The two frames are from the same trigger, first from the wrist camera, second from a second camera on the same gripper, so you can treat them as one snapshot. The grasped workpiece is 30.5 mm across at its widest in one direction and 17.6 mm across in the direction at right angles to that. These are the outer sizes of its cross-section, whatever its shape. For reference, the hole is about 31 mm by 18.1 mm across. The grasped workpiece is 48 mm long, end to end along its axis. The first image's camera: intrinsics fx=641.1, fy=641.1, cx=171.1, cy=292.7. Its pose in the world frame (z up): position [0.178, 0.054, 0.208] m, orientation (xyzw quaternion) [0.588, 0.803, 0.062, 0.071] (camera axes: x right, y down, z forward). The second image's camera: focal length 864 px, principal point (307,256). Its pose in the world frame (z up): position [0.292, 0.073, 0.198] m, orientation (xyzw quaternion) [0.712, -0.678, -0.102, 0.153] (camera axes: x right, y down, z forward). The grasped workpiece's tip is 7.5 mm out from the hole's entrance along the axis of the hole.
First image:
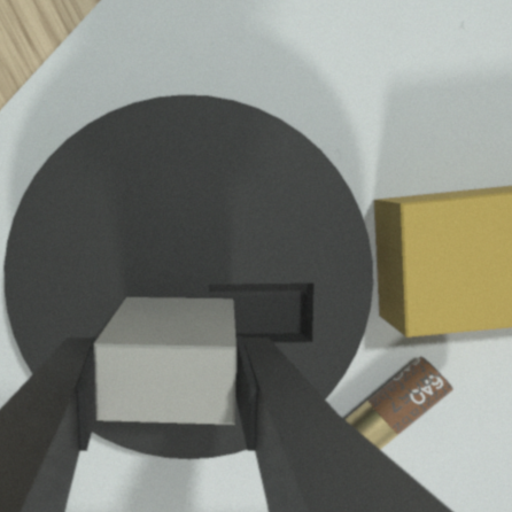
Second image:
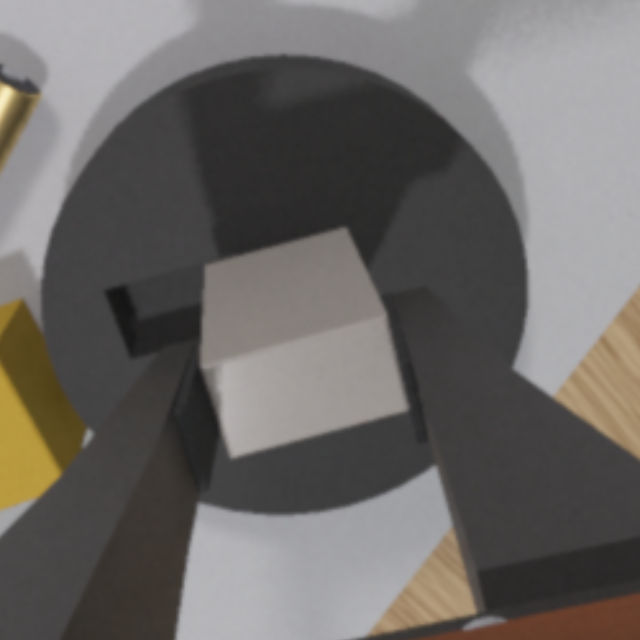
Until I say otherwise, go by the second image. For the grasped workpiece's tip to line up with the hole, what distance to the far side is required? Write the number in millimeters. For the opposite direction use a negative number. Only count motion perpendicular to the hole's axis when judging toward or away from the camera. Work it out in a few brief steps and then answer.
The second image: tip at (285,283), hole at (183,307)
The first image: tip at (179,327), hole at (261,313)
Let g be the gap along the axis, d the offset away from the second image's camera, and s the offset to the right in the second image
s ≈ 22.1 mm
In the second image it looks -8.6 mm out along the axis: 0.42 g + 0.9 d - 0.12 s = -8.6
In the first image it looks -5.8 mm out along the axis: 0.23 g - 0.71 d - 0.66 s = -5.8
Solving: g = 7.3 mm, d = -10.0 mm
Final answer: 10.0
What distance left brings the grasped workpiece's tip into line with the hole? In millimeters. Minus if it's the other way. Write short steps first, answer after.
Tip at (285,283), hole at (183,307)
Gap along the axis ≈ 7.5 mm
Pushed straight in, it lands at (284,270)
Its miss has a component of 99.5 px right
Scale that way ≈ 4.51 px/mm
Offset = 99.5 / 4.51 = 22.1 mm
Final answer: 22.1
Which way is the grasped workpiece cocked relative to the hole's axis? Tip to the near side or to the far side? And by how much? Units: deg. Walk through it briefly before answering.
If it were straight, the grasped workpiece would be seen about 23° from end-on
It's seen about 21° from end-on
Its rear end leans 23 - 21 = 2° to the near side, so its tip points to the far side
Final answer: Far side, 2 deg
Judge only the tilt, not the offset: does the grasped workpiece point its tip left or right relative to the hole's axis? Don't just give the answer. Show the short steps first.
Tip at (285,283)
30 mm back along its center line: (298,342)
If it were straight, that would be at (292,347)
The difference has a component of 5.2 px right
At about 5.51 px/mm, that's 5.2 / 5.51 = 0.9 mm
Its rear end leans asin(0.9 / 30) = 2° that way, so its tip points left
Final answer: Left
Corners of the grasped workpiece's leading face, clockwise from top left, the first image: (128,298), (231,300), (230,355), (129,353)
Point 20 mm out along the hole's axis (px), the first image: (268,329)
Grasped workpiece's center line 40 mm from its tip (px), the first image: (167,372)
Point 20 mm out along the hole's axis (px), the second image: (176,348)
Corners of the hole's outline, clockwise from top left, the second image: (103,290), (238,252), (261,324), (130,359)
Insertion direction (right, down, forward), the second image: [-0.06, -0.36, 0.93]
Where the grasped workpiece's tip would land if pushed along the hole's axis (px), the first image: (180,321)
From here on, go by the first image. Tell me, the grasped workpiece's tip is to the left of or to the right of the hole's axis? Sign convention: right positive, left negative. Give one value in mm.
-24.1
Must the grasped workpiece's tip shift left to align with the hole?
No
